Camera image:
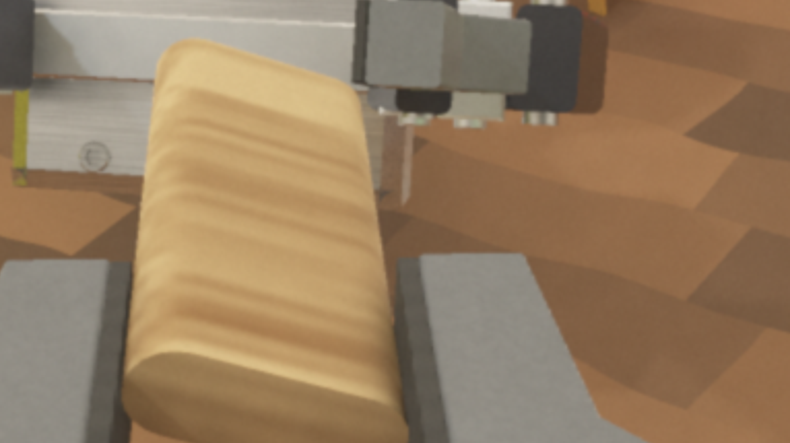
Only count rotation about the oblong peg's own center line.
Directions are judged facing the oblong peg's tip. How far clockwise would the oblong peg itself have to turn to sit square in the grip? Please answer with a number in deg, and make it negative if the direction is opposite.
20
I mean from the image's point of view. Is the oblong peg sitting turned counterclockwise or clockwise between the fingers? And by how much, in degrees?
20° clockwise
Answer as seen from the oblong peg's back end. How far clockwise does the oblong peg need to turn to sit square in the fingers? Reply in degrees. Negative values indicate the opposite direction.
-20
